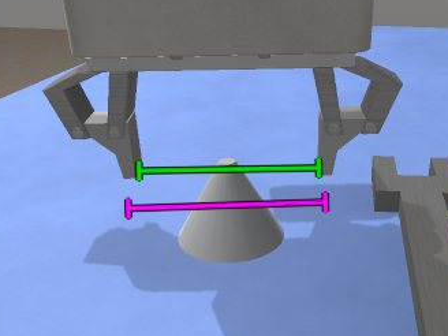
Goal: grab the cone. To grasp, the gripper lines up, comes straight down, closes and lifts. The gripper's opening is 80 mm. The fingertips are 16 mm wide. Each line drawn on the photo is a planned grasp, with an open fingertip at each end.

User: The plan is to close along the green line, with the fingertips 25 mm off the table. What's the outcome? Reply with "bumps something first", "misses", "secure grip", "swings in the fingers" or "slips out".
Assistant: slips out
